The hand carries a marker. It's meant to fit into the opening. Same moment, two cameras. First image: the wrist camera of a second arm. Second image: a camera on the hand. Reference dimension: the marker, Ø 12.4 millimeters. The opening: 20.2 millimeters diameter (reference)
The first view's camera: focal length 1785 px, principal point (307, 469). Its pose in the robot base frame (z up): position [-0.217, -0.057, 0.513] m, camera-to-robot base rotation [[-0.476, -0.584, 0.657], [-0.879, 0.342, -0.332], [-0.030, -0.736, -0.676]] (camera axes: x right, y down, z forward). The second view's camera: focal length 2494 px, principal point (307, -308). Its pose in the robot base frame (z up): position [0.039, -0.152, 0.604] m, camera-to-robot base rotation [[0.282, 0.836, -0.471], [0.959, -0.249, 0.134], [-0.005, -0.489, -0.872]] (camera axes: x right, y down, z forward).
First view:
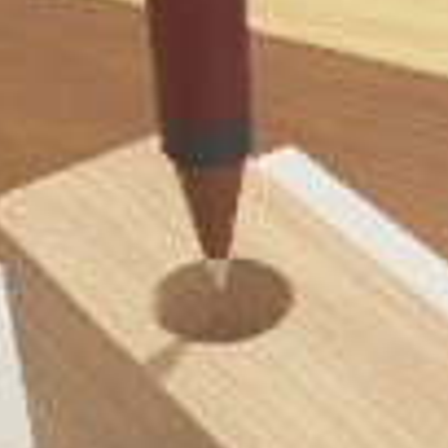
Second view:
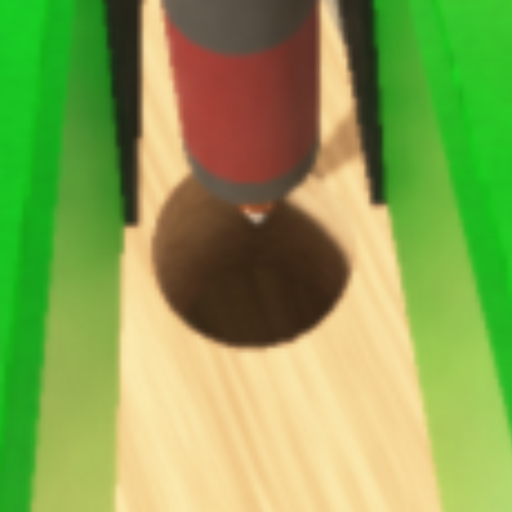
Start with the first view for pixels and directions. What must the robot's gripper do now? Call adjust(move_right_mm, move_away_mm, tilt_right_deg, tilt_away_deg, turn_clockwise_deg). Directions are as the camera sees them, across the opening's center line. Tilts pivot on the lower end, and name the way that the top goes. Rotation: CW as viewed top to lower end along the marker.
adjust(0.2, 2.2, 0, -1, 0)
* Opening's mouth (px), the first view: (221, 299)
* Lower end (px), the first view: (219, 286)
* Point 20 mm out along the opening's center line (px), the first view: (212, 178)
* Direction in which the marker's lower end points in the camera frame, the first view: [0.03, 0.74, 0.67]
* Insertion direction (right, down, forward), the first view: [0.03, 0.74, 0.68]
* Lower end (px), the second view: (257, 214)
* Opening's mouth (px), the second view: (253, 247)
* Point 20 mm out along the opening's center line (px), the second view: (248, 183)
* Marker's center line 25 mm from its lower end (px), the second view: (250, 130)
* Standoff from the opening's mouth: 4.0 mm
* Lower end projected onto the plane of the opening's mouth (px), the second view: (258, 226)
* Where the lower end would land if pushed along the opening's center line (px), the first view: (221, 309)
